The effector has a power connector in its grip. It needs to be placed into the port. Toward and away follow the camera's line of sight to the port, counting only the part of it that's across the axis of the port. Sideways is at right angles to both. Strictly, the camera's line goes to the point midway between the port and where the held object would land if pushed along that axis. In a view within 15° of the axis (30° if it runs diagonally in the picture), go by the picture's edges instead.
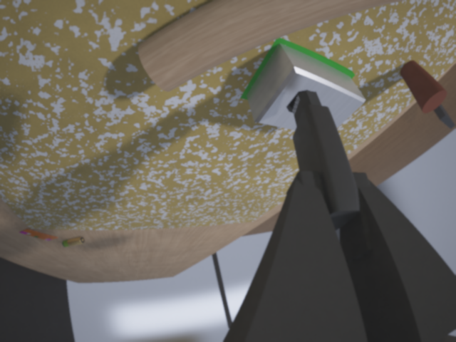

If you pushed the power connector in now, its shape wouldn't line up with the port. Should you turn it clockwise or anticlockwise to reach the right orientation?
Turn it clockwise.

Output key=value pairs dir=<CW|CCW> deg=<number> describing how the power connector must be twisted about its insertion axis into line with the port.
dir=CW deg=20

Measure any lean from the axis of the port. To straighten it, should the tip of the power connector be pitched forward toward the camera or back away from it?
The tip should be pitched forward toward the camera.

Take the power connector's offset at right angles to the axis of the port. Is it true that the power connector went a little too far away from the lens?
No

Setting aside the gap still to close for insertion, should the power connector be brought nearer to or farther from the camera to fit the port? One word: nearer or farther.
farther

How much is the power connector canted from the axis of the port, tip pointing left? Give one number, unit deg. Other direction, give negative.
-5

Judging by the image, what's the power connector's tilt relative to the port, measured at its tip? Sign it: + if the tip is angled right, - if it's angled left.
5°
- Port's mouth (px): (299, 101)
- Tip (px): (303, 102)
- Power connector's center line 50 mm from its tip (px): (332, 214)
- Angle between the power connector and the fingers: 0°
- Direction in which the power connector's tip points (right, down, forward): [0.00, -0.84, 0.54]
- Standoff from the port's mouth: 7.3 mm
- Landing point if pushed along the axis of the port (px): (297, 91)
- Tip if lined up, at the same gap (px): (304, 112)
